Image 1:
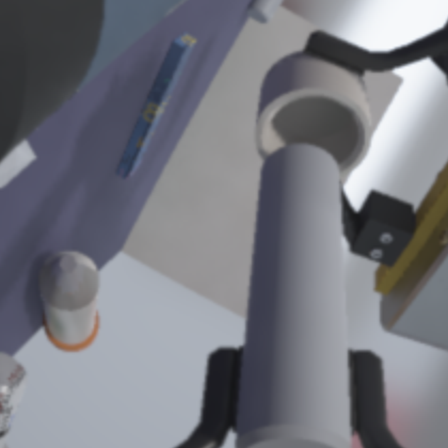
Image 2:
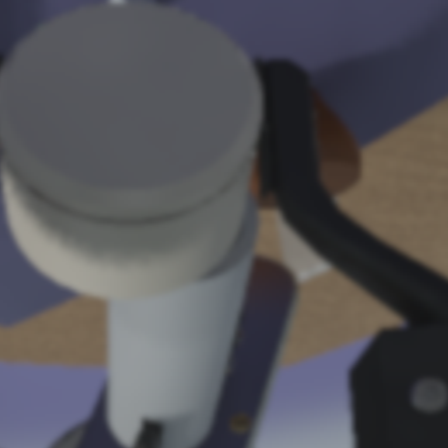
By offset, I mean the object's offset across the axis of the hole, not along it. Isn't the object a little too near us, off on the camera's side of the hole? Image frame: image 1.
No
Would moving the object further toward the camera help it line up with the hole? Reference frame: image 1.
Yes
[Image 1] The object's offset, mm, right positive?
-3.7 mm
